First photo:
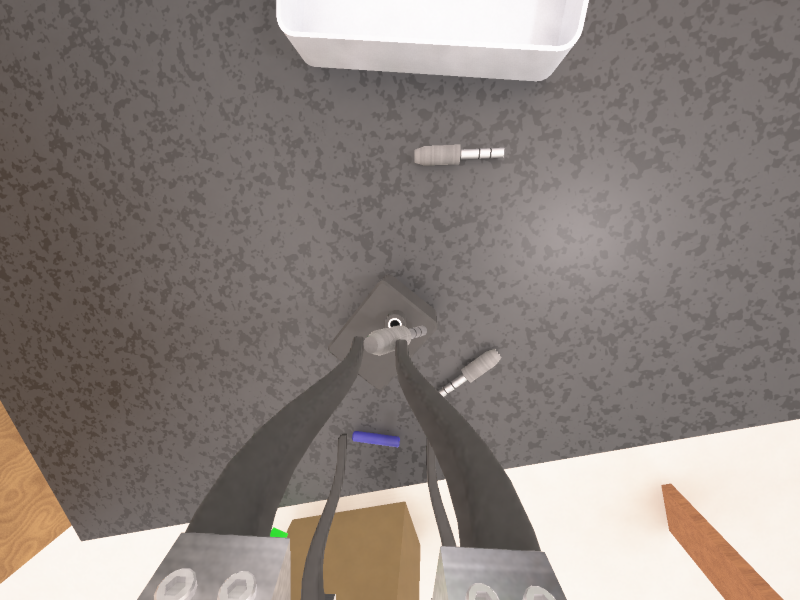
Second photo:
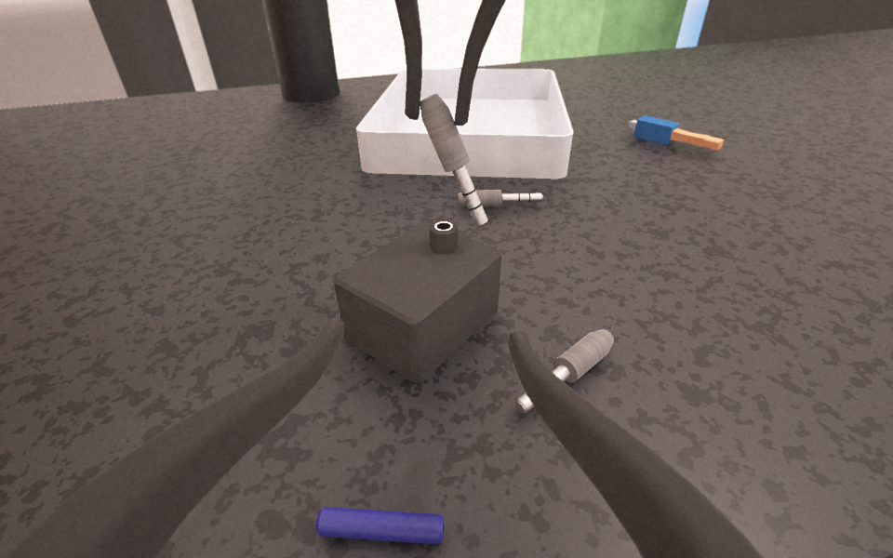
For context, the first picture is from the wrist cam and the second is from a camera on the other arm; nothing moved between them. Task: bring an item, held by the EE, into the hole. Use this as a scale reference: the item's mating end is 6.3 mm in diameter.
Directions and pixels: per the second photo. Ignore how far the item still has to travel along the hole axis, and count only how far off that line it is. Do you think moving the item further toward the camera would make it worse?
Yes
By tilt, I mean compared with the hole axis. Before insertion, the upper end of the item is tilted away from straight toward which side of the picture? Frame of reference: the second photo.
Left
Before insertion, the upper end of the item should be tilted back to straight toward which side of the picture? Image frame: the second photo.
Right
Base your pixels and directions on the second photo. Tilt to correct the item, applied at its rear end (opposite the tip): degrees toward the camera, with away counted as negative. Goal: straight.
9°
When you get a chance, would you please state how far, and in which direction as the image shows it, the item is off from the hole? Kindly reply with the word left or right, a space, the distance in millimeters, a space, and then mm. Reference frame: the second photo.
right 18.4 mm
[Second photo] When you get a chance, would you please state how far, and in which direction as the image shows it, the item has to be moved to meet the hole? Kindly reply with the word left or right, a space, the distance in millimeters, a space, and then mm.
left 18.4 mm
